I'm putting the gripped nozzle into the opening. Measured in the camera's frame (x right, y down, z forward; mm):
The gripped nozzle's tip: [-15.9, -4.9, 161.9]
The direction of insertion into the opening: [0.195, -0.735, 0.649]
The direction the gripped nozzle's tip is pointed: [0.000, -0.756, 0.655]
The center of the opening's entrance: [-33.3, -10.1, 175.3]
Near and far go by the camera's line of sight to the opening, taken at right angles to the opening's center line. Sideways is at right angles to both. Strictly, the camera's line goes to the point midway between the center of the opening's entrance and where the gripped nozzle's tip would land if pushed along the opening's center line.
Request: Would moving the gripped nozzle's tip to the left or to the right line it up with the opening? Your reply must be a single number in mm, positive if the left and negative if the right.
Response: 15.9
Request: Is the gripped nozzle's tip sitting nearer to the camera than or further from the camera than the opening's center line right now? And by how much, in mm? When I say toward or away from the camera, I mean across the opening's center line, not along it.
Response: Nearer, 13.1 mm
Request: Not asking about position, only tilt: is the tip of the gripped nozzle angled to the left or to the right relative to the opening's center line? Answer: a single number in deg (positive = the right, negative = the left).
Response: -11
